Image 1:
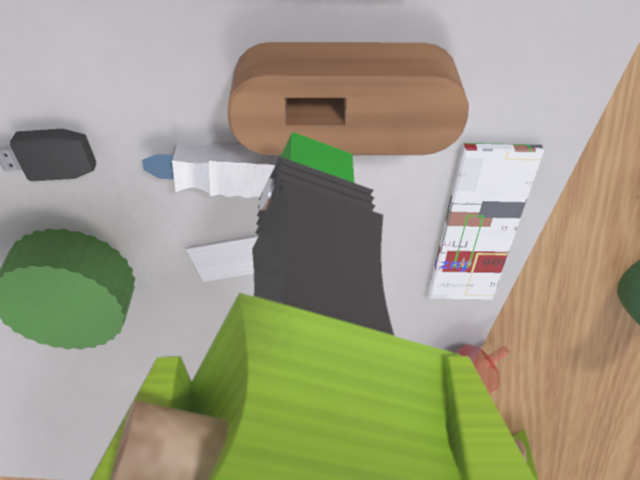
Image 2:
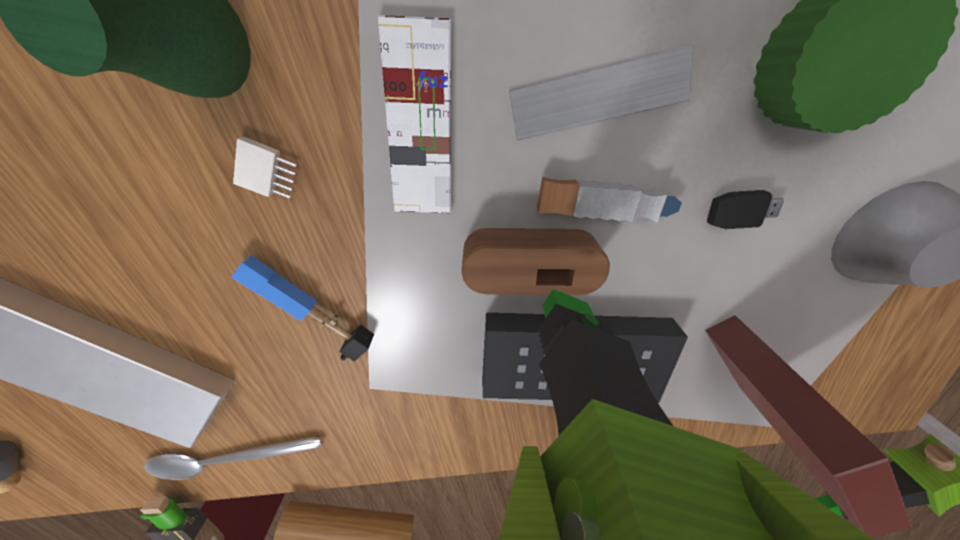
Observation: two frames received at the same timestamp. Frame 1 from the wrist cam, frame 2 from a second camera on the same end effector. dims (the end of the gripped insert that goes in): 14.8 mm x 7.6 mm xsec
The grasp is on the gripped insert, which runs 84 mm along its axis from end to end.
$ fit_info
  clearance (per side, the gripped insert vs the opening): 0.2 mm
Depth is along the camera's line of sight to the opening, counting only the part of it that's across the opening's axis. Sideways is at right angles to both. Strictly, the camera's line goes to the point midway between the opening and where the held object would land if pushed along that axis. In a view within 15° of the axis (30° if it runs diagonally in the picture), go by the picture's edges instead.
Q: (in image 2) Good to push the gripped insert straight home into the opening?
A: Not yet. Turn the gripped insert 24° counterclockwise, as seen from its rear end. Then guide it straight in.
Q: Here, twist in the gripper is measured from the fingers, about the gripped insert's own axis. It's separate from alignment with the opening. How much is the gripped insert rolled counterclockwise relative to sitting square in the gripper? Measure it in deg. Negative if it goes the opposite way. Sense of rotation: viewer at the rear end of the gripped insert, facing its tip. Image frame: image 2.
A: -24
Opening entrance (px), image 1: x=315, y=111
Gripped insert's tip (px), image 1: x=315, y=154
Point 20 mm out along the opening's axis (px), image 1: x=315, y=159
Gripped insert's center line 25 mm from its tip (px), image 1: x=316, y=229
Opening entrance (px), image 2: x=555, y=277
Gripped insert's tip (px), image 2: x=564, y=303
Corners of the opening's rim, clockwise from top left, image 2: x=537, y=268, x=574, y=269, x=571, y=285, x=535, y=285
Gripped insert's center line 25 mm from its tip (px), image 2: x=582, y=351
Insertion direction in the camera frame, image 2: [0.00, -0.49, 0.87]
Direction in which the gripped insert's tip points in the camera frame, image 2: [0.00, -0.49, 0.87]
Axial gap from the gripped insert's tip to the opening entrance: 18 mm
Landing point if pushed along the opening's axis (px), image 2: x=555, y=277
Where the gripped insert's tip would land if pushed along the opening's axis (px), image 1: x=315, y=111
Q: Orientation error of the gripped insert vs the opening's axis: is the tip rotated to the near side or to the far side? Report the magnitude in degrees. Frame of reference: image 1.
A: 0°
